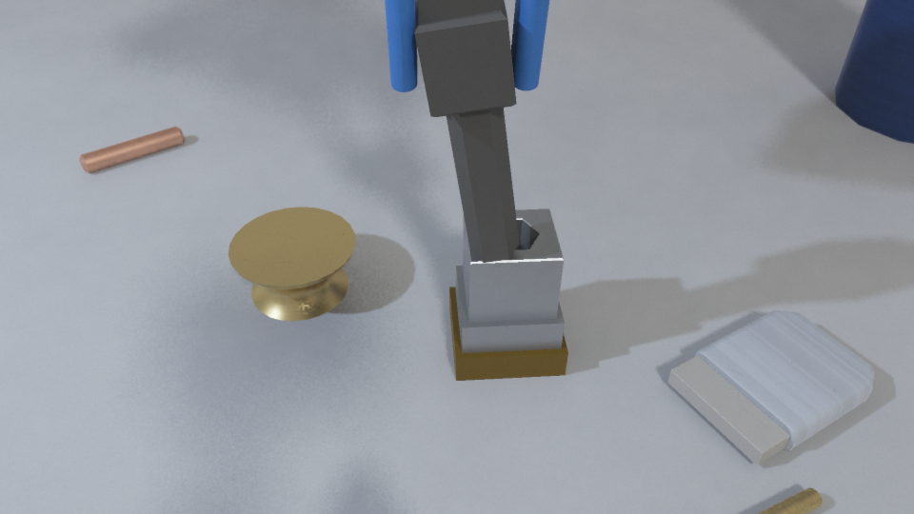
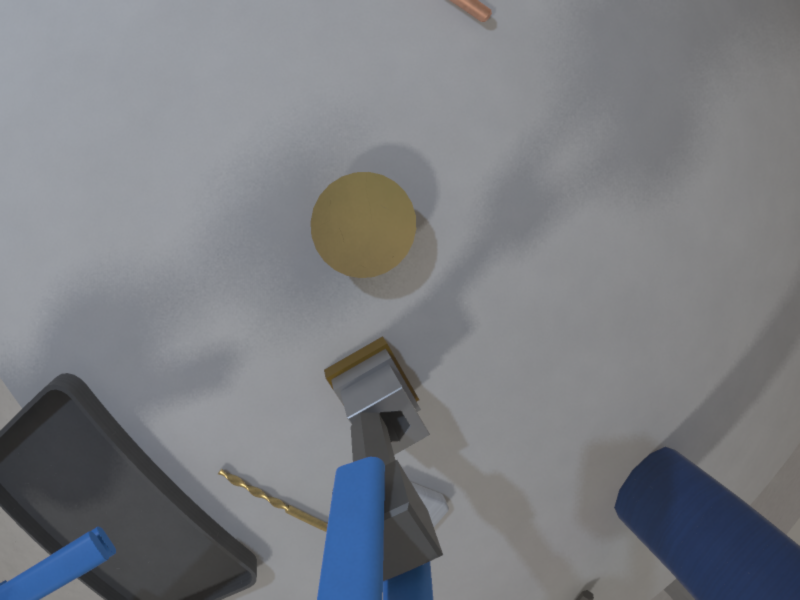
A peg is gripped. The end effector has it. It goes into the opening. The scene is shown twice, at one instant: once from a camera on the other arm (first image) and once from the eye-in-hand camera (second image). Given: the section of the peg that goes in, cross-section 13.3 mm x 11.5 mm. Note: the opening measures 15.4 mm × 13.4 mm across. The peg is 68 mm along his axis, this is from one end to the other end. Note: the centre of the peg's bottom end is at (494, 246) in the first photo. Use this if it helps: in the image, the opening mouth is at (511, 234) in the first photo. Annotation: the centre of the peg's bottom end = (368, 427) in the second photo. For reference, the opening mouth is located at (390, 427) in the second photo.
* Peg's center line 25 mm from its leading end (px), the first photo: (483, 171)
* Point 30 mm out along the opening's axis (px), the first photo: (518, 139)
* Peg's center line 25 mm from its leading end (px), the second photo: (374, 459)
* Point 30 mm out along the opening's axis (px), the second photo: (411, 474)
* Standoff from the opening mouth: 1.1 mm
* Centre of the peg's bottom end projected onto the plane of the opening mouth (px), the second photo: (368, 425)
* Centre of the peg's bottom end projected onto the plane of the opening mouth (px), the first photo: (494, 249)
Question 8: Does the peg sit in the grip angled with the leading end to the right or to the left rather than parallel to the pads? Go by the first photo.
Right
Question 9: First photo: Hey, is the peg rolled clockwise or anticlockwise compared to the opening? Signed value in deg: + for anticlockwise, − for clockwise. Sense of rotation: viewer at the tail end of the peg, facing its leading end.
-2
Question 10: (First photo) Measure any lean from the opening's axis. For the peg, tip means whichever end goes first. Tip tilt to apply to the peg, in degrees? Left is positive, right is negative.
+8°
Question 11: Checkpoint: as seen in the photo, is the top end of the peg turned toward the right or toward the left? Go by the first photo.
left
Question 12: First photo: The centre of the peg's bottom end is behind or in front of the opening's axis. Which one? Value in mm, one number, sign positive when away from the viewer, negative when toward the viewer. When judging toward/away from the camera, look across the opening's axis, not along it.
-7.2
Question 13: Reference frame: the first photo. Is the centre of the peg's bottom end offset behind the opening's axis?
No
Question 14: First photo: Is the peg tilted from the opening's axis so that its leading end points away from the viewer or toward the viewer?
Away
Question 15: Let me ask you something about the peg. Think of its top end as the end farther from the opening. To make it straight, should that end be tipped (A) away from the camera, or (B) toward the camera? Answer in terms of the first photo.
A
